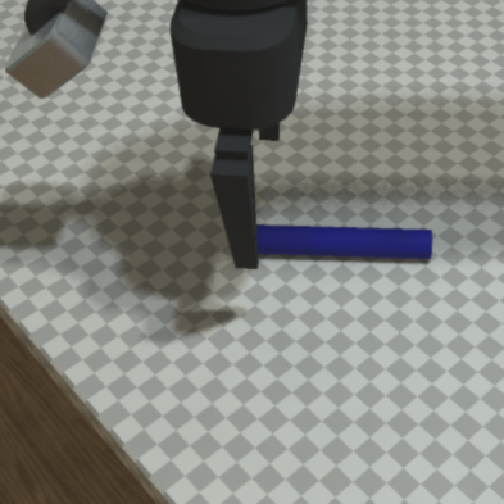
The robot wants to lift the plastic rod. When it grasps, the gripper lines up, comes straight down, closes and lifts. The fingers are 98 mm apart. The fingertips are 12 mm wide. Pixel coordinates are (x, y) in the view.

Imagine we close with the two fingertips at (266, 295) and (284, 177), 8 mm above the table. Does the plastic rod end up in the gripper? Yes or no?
Yes
